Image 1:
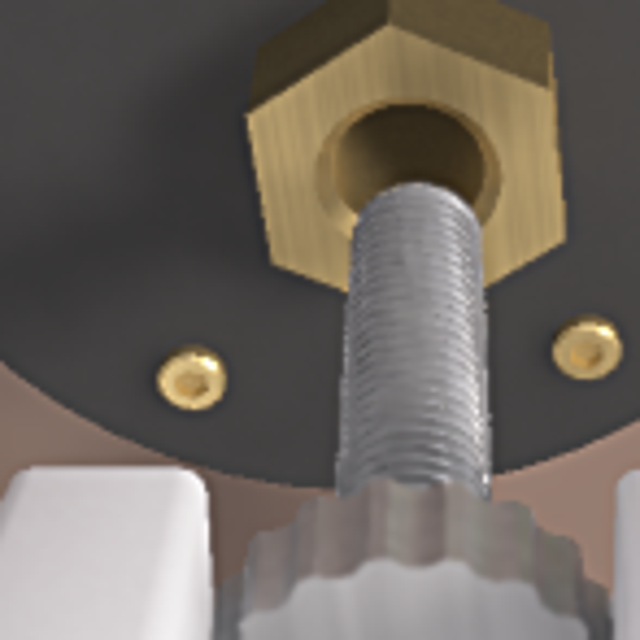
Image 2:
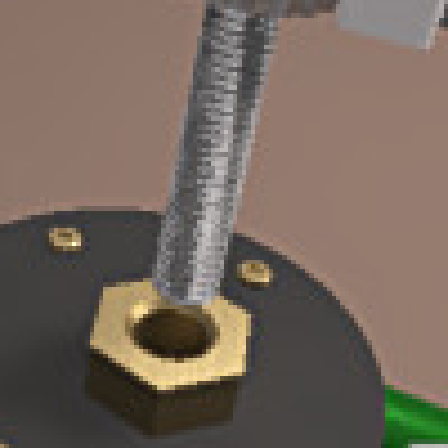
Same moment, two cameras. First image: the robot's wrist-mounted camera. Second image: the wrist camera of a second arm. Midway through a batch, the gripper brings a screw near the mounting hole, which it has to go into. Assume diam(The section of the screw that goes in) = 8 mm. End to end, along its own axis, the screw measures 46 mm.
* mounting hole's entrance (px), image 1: [408, 179]
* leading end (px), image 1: [416, 239]
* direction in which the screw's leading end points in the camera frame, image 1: [-0.02, -0.56, 0.83]
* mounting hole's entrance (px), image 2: [172, 328]
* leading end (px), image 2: [184, 288]
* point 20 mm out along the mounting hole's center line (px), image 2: [194, 196]
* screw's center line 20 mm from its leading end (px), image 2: [215, 142]
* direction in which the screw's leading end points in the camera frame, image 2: [-0.12, 0.70, 0.70]
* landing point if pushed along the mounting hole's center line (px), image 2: [176, 330]
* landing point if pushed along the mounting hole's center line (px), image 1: [418, 179]
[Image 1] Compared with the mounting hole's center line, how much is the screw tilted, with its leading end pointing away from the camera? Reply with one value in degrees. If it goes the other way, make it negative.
3.8
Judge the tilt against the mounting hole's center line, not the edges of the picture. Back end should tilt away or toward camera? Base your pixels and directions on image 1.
away
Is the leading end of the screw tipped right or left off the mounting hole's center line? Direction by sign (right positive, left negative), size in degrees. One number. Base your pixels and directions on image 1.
-1.0
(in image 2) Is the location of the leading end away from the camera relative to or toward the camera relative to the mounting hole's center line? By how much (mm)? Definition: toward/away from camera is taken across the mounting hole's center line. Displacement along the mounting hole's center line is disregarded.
0.1 mm toward
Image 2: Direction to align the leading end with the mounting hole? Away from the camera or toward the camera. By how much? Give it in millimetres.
0.1 mm away
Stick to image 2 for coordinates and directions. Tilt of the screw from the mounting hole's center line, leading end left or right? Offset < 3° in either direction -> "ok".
ok
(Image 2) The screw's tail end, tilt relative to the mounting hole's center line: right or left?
right
